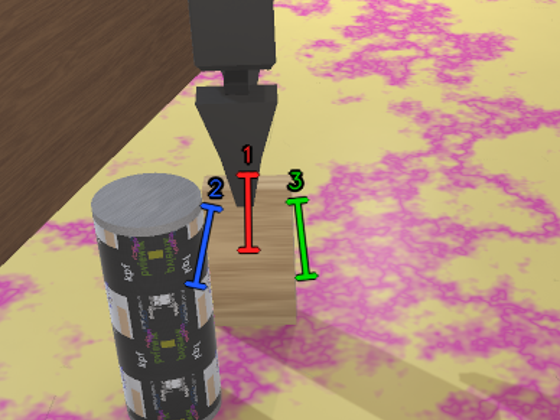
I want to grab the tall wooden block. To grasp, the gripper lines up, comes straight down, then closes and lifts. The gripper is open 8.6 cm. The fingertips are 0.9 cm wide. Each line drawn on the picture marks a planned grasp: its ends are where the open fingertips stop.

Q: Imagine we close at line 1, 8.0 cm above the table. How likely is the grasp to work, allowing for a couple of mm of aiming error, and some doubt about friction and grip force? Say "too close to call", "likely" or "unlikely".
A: likely
